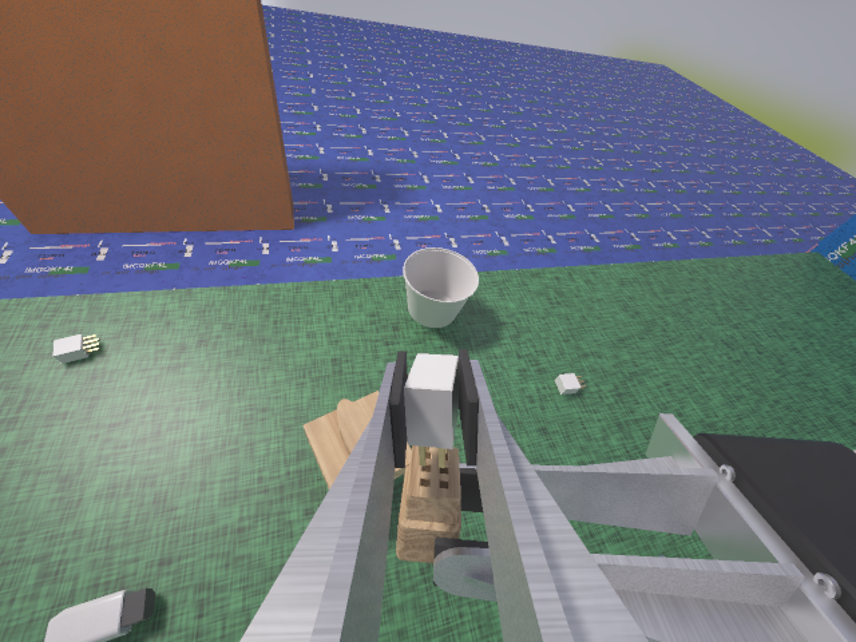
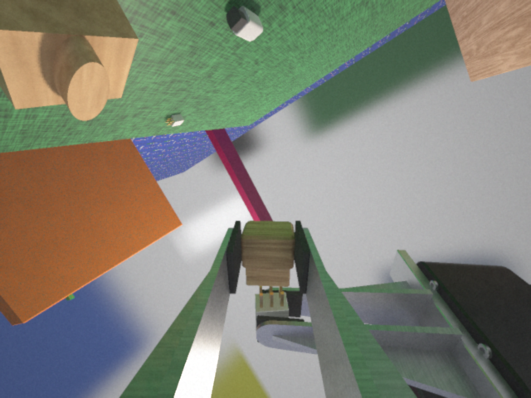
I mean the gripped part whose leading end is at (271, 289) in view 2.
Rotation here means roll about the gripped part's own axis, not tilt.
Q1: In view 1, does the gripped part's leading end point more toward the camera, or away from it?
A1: Away
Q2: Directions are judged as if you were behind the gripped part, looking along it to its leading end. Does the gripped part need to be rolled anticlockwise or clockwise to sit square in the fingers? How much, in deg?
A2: Anticlockwise, 10°
